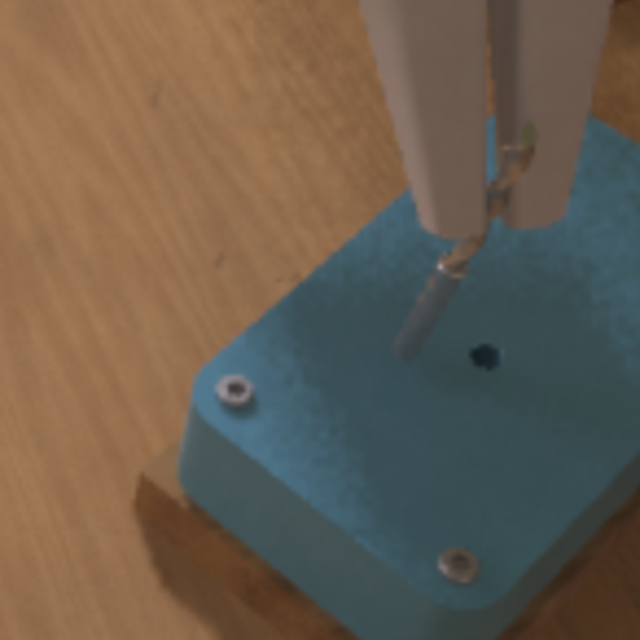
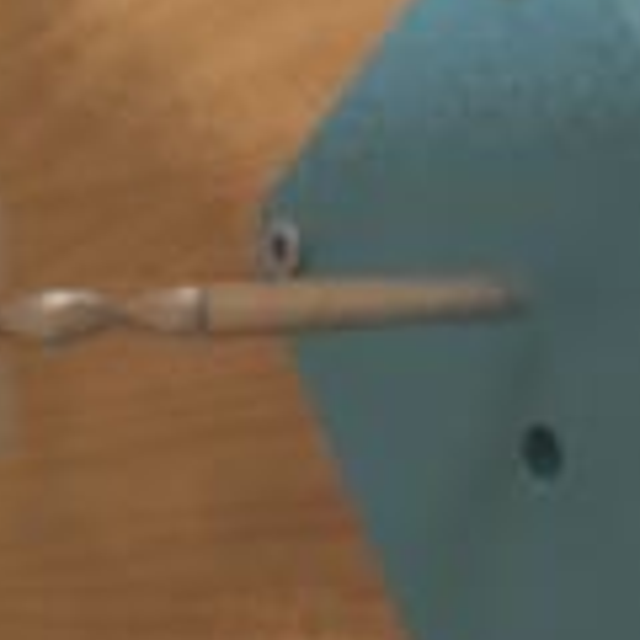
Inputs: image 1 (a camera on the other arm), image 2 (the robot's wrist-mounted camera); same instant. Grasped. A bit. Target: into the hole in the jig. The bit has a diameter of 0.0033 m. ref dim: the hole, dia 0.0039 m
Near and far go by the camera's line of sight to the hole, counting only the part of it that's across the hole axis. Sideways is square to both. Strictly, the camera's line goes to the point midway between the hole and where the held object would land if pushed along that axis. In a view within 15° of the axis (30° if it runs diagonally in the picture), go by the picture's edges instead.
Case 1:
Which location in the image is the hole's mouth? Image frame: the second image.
(540, 455)
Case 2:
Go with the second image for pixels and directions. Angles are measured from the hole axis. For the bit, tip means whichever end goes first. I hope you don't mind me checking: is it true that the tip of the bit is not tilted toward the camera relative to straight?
No
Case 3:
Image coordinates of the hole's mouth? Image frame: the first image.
(487, 356)
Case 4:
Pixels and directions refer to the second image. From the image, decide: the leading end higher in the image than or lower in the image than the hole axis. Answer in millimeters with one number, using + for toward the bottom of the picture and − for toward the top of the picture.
-11
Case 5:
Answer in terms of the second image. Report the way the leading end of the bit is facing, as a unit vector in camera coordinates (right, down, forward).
[0.90, -0.06, 0.43]
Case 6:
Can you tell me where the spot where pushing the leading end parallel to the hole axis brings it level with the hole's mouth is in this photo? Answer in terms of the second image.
(546, 295)
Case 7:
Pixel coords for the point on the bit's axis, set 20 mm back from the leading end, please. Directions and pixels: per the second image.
(239, 310)
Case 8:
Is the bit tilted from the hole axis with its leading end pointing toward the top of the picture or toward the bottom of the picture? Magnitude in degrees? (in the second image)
1° down
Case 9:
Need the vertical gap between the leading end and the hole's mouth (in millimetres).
2
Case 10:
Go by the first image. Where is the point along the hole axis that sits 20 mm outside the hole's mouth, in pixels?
(525, 257)
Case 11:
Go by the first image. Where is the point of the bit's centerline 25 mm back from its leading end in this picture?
(459, 255)
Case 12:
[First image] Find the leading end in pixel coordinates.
(405, 350)
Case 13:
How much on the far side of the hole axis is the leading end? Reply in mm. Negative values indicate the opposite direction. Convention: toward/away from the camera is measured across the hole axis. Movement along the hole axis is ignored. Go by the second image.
-2
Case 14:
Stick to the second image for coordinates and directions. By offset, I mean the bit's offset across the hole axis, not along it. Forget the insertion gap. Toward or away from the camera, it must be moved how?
Away from the camera
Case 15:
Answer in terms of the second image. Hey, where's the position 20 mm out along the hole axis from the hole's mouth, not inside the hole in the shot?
(291, 485)
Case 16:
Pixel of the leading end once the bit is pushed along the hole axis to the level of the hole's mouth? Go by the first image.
(402, 360)
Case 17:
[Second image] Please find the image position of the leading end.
(522, 296)
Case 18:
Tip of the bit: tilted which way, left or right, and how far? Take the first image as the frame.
6° to the left
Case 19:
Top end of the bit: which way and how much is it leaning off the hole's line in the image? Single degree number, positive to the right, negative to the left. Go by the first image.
6°
